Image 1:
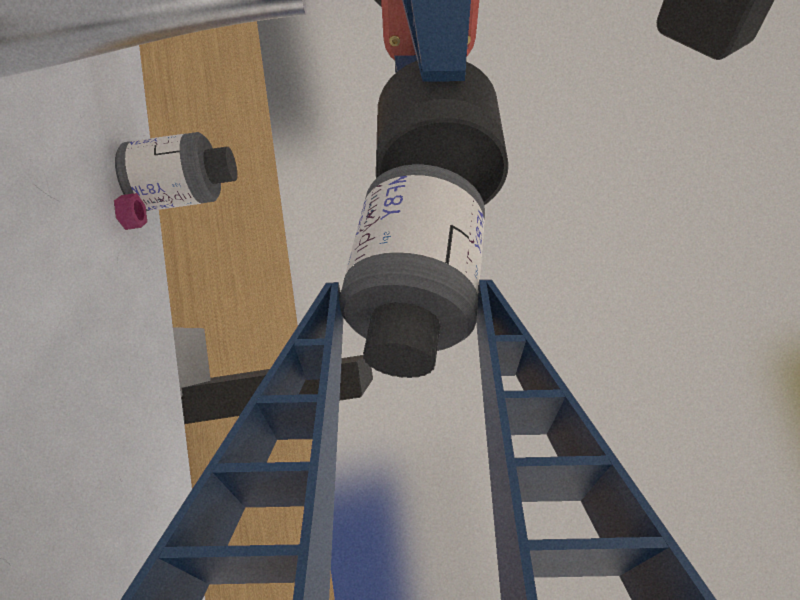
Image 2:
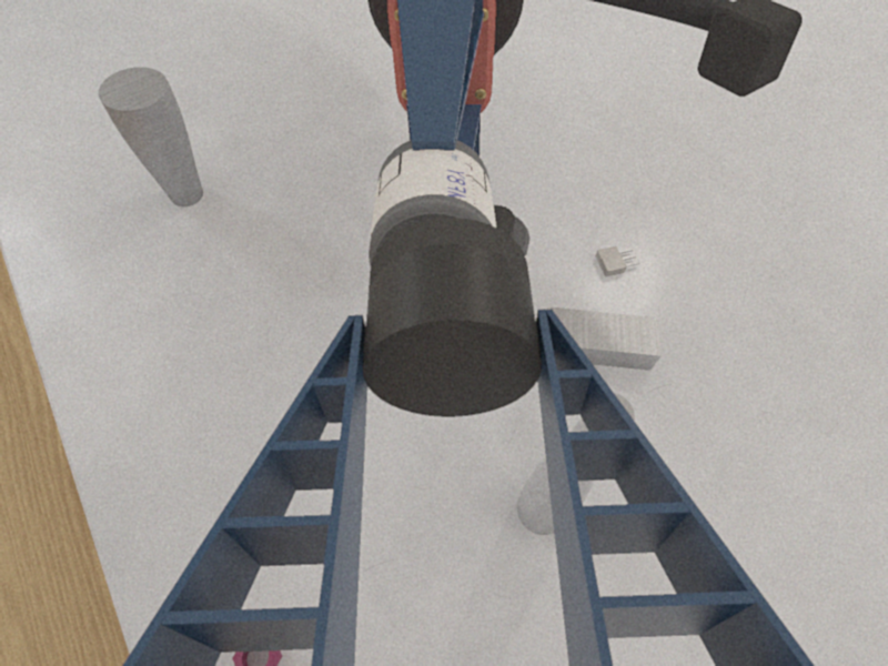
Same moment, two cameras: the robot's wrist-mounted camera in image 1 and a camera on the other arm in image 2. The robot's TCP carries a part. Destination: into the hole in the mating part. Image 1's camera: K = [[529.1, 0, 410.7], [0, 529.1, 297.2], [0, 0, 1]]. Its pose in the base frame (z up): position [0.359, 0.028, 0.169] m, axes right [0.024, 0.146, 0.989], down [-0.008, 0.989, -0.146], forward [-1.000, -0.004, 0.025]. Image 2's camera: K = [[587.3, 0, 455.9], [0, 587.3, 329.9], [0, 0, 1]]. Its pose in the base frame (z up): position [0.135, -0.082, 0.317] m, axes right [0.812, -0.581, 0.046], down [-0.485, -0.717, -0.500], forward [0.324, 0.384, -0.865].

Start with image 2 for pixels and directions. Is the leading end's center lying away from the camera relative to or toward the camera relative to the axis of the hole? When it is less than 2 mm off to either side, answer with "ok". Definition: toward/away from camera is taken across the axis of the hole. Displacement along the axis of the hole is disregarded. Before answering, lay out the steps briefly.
Image 2: leading end at [434, 263], hole at [449, 276]
Image 1: leading end at [425, 206], hole at [441, 173]
Let g be the gap along the axis, d the offset away from image 2's camera, and s the offset to the right in image 2
s ≈ -4.1 mm
In image 2 it looks 3.8 mm out along the axis: 0.74 g - 0.67 d - 0.01 s = 3.8
In image 1 it looks -5.9 mm across the axis (right is positive): -1.0 d + 0.08 s = -5.9
Solving: g = 10.1 mm, d = 5.6 mm
Answer: away

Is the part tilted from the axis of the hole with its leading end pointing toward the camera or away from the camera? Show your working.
Leading end at [434, 263]
50 mm back along its center line: [434, 174]
If it were straight, that would be at [432, 154]
The difference has a component of 18.8 px away from the camera
At about 2.41 px/mm, that's 18.8 / 2.41 = 7.8 mm
Its tail end leans asin(7.8 / 50) = 9° that way, so its leading end points toward the camera
Answer: toward
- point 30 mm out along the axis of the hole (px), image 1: [447, 246]
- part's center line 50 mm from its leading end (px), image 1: [401, 344]
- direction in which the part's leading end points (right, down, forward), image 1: [0.14, -0.82, 0.56]
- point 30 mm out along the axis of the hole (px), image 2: [446, 201]
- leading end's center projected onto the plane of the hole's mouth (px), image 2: [434, 290]
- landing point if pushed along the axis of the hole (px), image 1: [424, 184]
